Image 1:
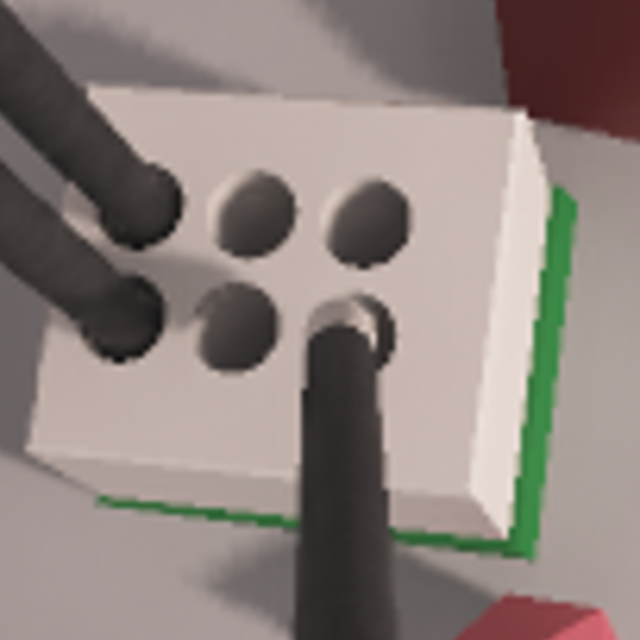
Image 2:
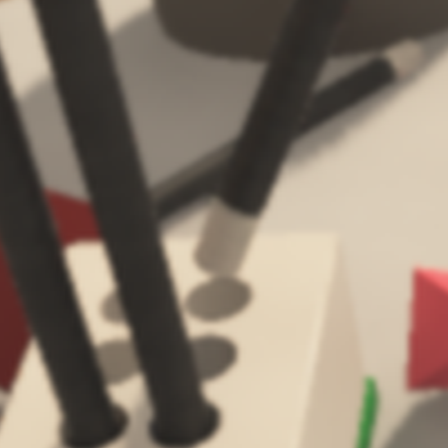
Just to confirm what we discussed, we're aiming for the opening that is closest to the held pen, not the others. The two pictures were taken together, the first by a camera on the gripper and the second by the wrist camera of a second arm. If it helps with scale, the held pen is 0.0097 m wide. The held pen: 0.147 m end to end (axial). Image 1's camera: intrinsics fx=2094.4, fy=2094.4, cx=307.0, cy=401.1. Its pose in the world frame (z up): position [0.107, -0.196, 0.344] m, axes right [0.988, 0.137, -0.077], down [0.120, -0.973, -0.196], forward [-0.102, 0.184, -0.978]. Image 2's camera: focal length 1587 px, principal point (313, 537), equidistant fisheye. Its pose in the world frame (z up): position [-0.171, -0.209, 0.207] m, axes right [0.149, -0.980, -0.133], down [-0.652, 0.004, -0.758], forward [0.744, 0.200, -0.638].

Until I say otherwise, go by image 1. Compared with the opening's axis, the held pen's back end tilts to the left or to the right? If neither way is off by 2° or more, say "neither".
Right
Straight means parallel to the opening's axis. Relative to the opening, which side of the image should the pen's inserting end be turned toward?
Right
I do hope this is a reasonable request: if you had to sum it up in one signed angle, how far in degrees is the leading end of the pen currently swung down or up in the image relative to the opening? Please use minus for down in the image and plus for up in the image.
+30°
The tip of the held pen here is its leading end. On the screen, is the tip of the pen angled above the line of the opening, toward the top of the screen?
Yes
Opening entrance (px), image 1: (349, 338)
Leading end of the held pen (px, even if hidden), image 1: (339, 330)
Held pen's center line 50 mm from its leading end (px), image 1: (342, 442)
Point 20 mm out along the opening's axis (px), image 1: (322, 302)
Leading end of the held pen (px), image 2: (214, 267)
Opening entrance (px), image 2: (218, 299)
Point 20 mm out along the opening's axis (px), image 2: (197, 216)
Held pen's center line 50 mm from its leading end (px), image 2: (308, 34)
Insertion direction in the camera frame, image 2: [0.15, 0.67, 0.73]
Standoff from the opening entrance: 8 mm
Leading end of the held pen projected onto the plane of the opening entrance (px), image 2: (222, 298)
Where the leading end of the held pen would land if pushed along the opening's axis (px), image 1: (349, 343)
